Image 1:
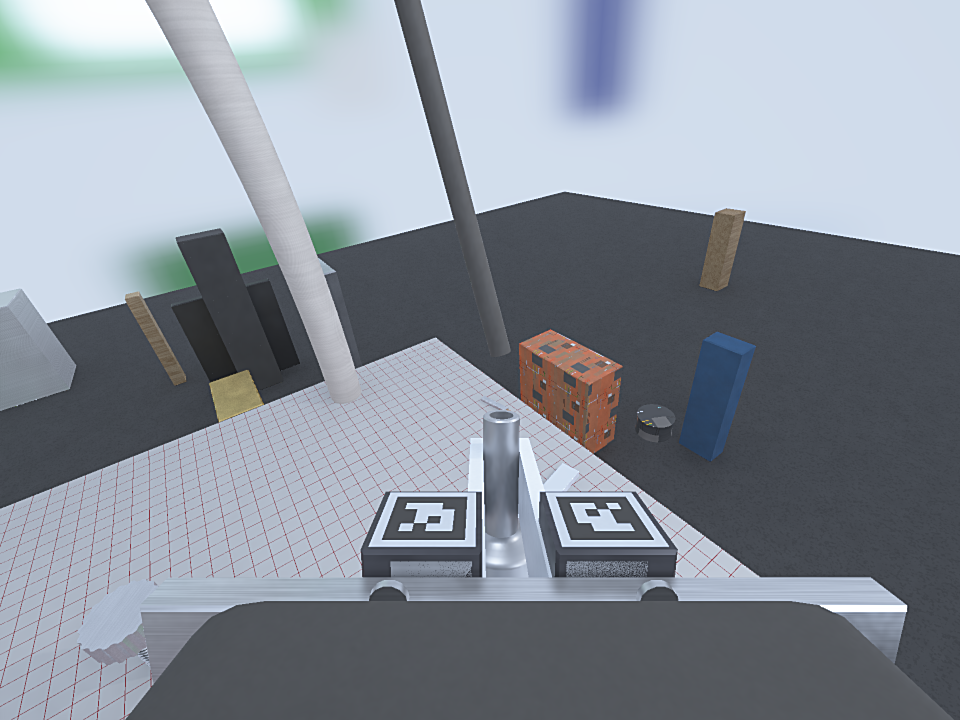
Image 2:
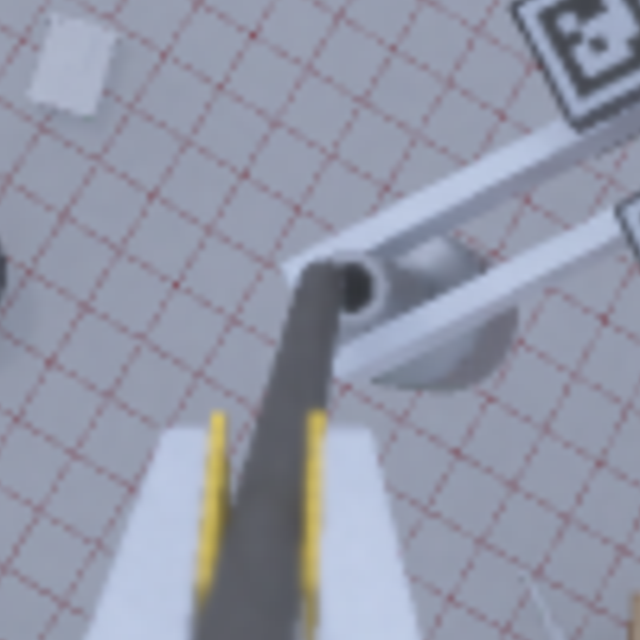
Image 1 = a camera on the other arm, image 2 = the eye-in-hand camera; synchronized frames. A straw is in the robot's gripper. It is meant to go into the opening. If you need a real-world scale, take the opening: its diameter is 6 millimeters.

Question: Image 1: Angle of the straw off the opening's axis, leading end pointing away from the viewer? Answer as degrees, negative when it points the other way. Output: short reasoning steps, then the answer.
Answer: If it were straight, the straw would be seen about 79° from end-on
It's seen about 75° from end-on
Its back end leans 79 - 75 = 4° toward the viewer, so its leading end points away from the viewer
Final answer: 4
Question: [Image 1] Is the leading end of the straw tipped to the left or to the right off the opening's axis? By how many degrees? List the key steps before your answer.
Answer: Leading end at [500, 353]
50 mm back along its center line: [442, 132]
If it were straight, that would be at [502, 128]
The difference has a component of 59.0 px to the left
At about 4.64 px/mm, that's 59.0 / 4.64 = 12.7 mm
Its back end leans asin(12.7 / 50) = 15° that way, so its leading end points to the right
Final answer: right, 15°
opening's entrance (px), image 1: [501, 415]
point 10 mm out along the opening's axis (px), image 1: [501, 376]
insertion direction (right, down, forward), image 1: [0.00, 0.98, 0.20]
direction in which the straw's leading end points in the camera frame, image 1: [0.26, 0.93, 0.26]
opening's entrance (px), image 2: [350, 287]
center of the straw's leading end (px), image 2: [321, 282]
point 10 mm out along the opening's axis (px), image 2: [333, 281]
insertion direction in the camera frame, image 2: [0.18, 0.16, 0.97]
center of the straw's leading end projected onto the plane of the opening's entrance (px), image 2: [349, 291]
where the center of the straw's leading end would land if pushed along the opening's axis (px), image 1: [500, 414]
